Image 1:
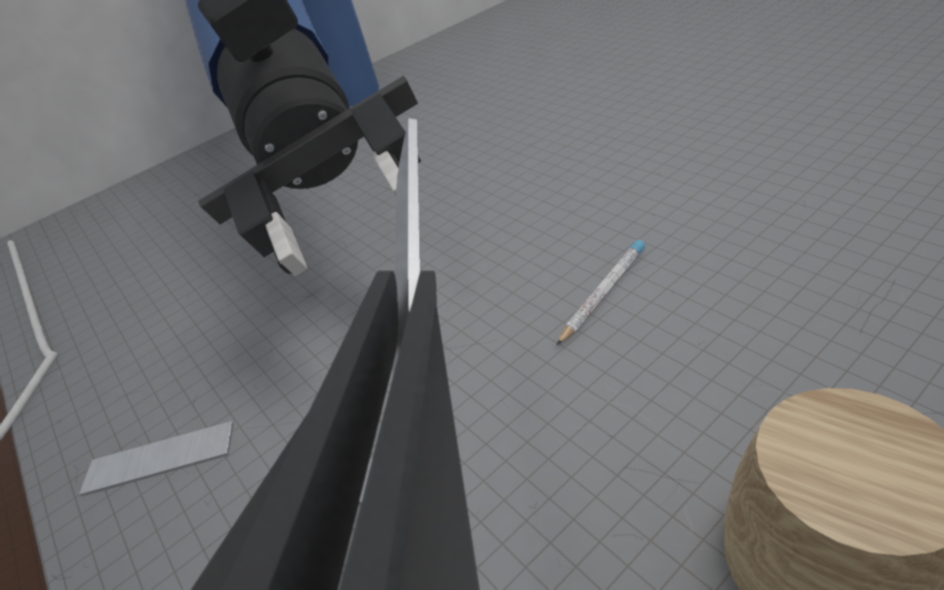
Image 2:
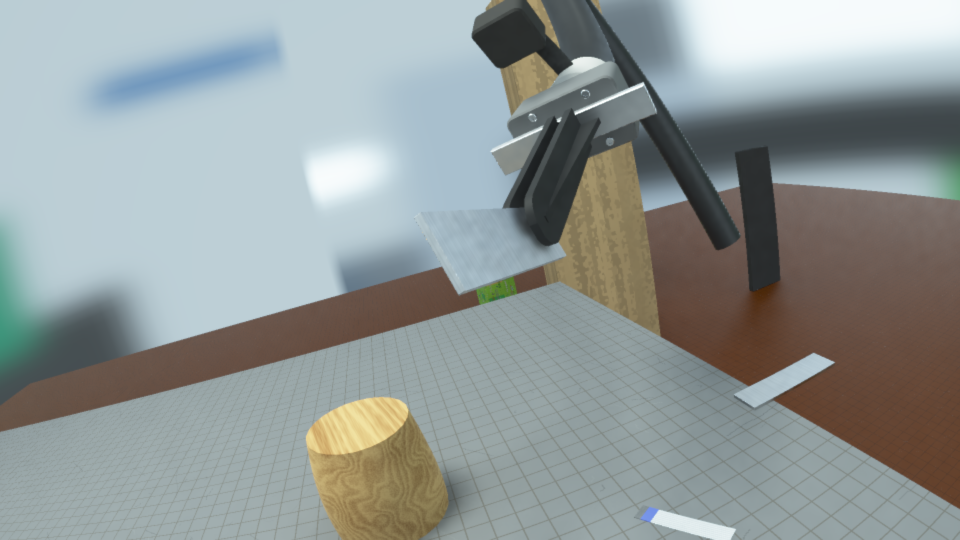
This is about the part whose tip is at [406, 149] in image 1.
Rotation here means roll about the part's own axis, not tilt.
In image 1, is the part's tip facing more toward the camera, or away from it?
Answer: Away

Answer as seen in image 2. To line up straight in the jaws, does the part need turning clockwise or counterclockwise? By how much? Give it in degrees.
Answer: Clockwise, 14.4°
